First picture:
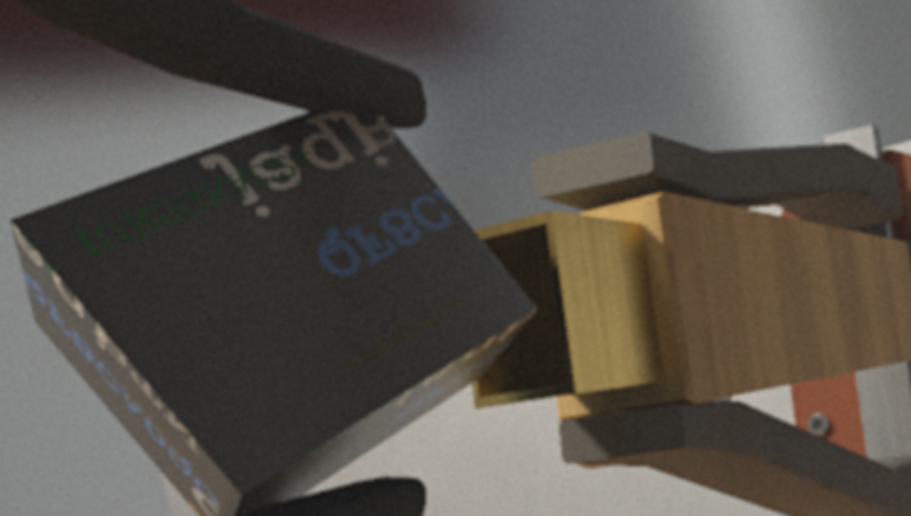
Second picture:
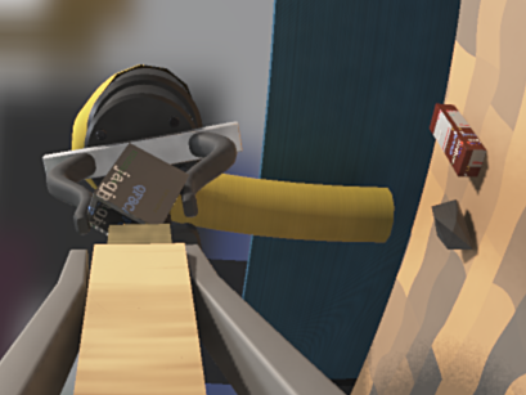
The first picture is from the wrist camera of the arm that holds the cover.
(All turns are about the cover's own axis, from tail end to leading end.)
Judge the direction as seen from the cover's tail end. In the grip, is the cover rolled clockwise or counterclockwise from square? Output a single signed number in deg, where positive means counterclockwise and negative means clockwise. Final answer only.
26
